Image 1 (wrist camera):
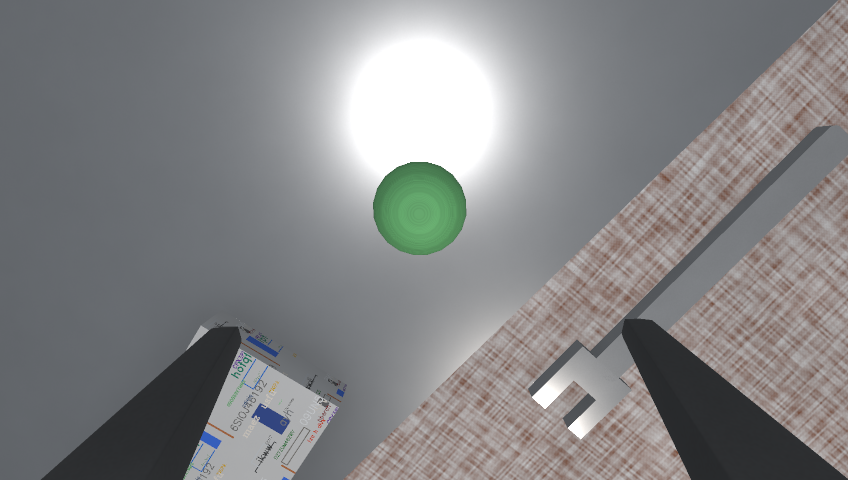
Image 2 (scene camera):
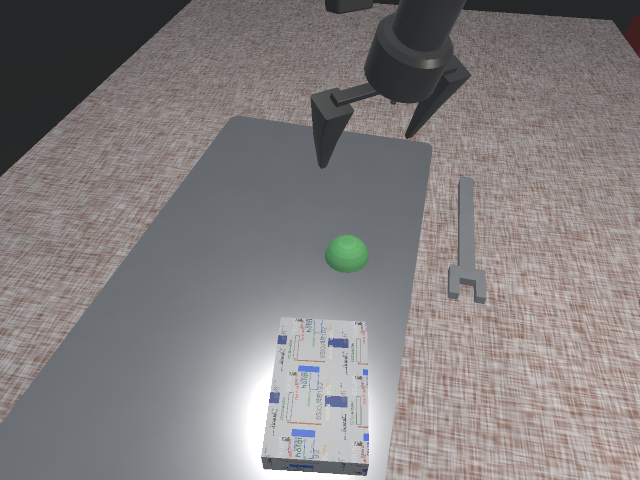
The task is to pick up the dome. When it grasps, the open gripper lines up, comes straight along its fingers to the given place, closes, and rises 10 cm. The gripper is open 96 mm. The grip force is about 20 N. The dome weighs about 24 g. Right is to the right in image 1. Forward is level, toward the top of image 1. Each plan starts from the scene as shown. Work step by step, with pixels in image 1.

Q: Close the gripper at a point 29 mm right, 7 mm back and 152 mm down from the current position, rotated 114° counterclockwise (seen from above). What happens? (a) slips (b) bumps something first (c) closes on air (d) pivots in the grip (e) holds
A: Open fingertips: [443, 169] and [512, 320]
Their height above the table: 8 mm
Way in: a finger hits the dome at [440, 170].
Answer: b

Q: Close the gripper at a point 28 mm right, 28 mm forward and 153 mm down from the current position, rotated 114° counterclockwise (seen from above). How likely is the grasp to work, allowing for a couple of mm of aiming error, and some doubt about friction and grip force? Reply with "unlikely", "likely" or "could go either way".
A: Open fingertips: [443, 103] and [513, 262]
Their height above the table: 8 mm
Way in: clear.
Between the pads: nothing. They close 10 mm to the side of it.
Answer: unlikely
